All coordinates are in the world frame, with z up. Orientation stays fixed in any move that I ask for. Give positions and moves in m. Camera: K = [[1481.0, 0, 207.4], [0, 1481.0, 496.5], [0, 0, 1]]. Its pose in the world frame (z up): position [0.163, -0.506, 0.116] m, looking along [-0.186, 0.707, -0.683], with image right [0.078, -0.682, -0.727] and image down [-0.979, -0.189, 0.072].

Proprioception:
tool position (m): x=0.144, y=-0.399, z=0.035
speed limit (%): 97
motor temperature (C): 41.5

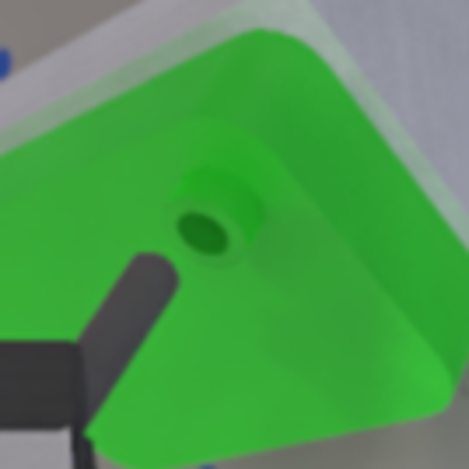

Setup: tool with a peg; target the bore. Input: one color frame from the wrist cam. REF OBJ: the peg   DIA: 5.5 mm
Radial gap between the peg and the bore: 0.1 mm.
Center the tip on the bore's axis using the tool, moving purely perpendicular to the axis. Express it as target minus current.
x=-0.001, y=-0.002, z=-0.001
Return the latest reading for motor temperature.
41.5 C
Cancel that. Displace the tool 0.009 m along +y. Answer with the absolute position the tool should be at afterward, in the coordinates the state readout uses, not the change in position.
x=0.144, y=-0.390, z=0.035
